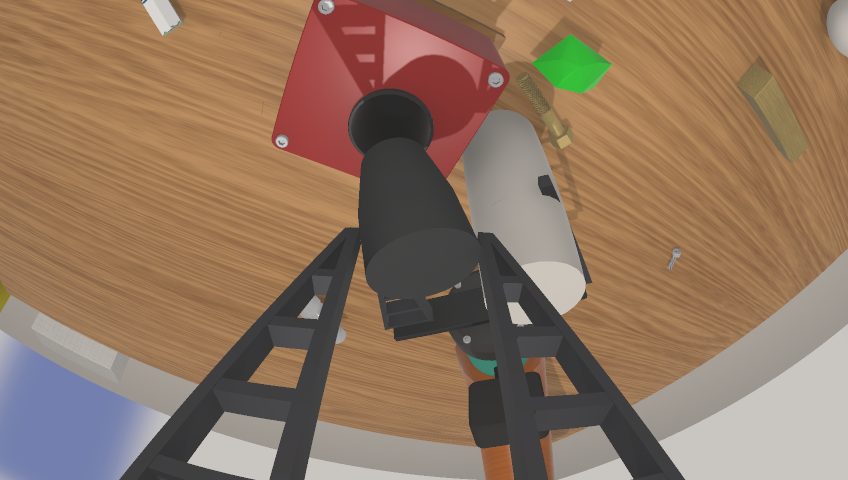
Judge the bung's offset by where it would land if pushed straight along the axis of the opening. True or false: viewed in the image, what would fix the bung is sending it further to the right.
False
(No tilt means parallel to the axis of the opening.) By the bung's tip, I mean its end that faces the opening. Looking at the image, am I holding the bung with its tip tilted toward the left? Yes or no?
Yes
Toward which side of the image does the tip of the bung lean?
Left
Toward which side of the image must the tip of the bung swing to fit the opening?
Right
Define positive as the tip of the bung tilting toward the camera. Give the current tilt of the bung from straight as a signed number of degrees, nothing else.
4
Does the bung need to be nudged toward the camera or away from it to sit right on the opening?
Toward it
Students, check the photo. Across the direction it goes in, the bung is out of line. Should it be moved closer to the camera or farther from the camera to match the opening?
Closer
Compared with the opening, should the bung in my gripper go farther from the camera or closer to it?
It should go closer to the camera.
